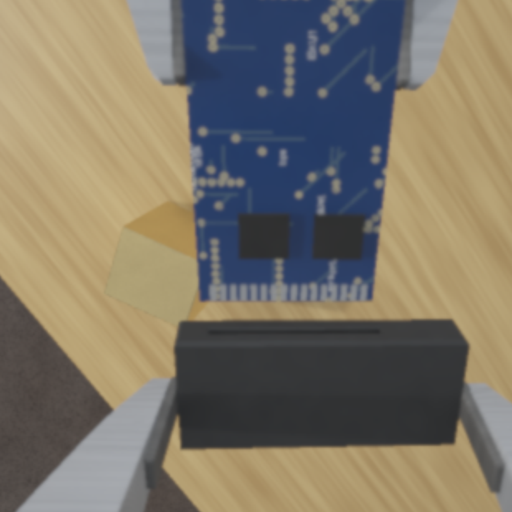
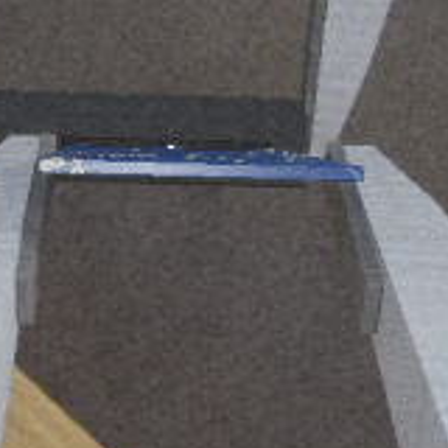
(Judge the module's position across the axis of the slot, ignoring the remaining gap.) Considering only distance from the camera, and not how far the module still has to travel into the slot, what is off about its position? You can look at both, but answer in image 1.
It is too close to the camera
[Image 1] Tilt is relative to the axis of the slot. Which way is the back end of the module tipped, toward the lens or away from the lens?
Toward the lens
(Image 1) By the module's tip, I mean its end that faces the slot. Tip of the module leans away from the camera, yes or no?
Yes
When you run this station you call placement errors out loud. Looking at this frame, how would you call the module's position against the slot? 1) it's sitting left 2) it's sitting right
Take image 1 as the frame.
1
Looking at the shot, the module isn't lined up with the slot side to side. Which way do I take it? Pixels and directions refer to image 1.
Right
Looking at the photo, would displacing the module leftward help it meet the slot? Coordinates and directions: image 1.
No
